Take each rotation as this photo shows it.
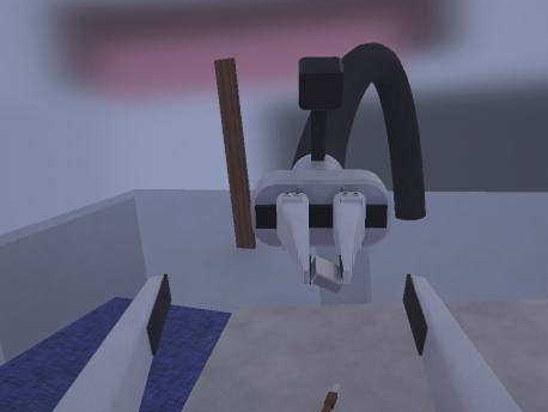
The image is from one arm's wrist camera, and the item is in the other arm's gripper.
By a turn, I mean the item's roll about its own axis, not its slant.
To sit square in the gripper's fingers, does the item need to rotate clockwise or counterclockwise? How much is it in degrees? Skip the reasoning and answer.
25° counterclockwise

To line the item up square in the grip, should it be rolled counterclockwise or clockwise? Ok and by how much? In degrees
25° counterclockwise
